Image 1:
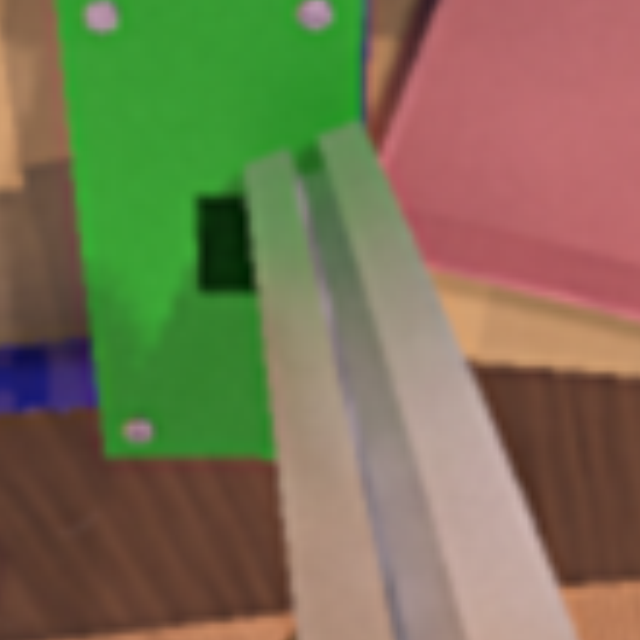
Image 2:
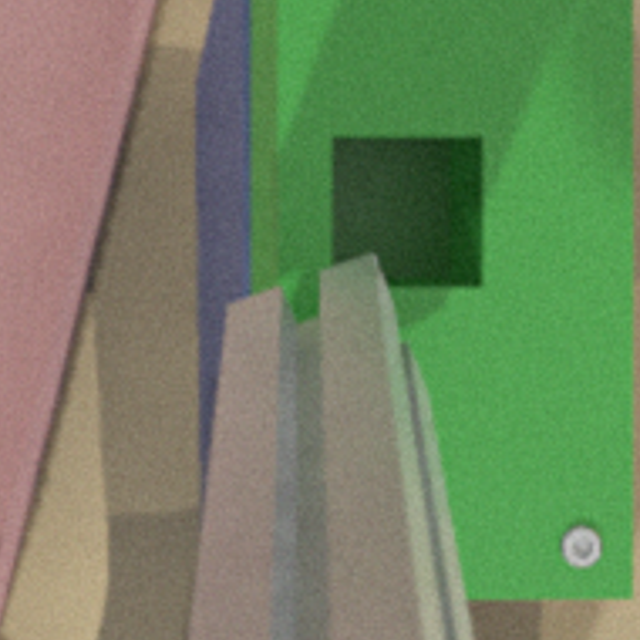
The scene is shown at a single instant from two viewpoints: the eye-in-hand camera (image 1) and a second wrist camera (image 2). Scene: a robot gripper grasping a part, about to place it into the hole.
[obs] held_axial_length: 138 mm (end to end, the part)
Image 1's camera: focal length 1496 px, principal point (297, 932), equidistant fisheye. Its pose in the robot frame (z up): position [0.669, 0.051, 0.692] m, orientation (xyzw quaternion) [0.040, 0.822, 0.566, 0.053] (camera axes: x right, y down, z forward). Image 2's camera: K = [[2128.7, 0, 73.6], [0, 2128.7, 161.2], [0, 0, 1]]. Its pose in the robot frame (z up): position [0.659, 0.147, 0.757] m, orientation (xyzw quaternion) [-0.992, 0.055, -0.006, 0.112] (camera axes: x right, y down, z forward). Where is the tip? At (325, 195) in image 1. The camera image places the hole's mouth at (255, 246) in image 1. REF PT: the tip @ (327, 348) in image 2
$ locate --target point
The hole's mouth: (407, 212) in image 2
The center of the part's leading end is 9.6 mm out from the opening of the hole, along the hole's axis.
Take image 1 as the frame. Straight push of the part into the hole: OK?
Not yet. Swing the part's rear end 5° left and 13° to the far side, pivoting on its tip. Roll it 22° clockwise, as seen from its rear end. Move the part 8.0 mm left and 13.9 mm to the far side. Then guide it straight in.
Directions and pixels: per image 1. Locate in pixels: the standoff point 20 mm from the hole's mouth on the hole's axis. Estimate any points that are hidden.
(244, 327)
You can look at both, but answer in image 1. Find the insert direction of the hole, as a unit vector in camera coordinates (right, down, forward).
[0.04, -0.83, 0.55]
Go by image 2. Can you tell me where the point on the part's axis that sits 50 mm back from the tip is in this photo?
(336, 547)
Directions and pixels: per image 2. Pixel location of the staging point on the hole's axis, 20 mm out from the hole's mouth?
(441, 217)
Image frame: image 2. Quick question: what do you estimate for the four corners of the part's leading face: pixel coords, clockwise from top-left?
(228, 305), (373, 252), (427, 391), (283, 441)
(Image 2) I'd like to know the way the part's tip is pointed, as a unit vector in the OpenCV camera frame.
[0.10, -0.21, 0.97]
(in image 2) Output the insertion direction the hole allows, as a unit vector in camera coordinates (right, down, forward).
[0.00, 0.00, 1.00]
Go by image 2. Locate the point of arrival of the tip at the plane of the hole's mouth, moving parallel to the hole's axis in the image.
(316, 340)
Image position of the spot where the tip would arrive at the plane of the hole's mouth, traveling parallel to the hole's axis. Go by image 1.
(327, 161)
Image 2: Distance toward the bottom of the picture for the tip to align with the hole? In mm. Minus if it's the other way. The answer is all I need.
-13.1
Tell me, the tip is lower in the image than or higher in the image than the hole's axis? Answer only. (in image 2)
lower
